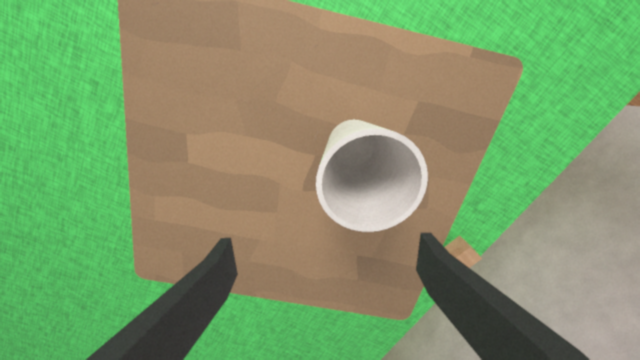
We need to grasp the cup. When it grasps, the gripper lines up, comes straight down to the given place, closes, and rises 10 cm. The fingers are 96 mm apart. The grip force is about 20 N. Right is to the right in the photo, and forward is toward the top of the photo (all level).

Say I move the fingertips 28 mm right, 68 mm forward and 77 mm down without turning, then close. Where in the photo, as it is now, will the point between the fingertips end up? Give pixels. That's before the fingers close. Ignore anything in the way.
(364, 105)

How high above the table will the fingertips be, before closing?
63 mm

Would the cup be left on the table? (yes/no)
yes

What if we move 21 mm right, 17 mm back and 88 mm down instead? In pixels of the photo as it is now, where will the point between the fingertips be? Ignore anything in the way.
(348, 205)

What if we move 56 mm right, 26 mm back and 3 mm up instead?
(428, 296)

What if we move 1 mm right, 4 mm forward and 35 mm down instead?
(327, 214)

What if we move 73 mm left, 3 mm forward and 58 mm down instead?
(224, 200)
